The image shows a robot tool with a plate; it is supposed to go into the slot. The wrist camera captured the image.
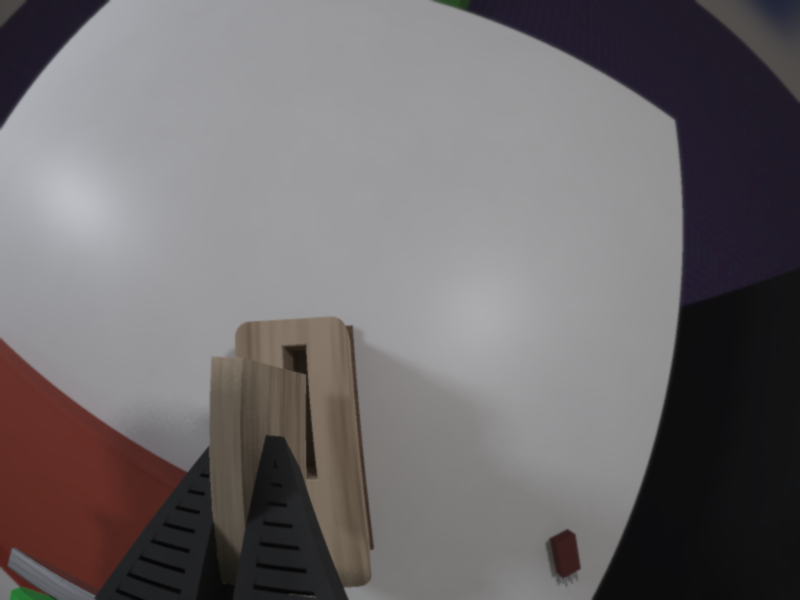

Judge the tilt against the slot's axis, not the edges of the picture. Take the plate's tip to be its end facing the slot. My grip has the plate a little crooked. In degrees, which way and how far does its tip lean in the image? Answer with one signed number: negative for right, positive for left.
-4°

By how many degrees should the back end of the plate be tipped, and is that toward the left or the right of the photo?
4°, toward the right.

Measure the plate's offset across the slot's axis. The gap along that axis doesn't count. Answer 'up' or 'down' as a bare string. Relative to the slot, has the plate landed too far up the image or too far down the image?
down

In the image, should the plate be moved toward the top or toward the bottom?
Top

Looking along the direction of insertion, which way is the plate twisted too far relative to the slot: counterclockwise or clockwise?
clockwise

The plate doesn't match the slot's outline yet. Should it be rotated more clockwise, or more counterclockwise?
It should be rotated more counterclockwise.

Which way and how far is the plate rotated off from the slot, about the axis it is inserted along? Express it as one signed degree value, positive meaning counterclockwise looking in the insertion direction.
-5°

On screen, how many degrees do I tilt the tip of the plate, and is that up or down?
2°, up

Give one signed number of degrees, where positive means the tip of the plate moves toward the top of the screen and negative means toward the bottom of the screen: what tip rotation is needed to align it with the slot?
2

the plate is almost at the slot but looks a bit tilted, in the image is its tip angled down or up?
its tip is angled down.
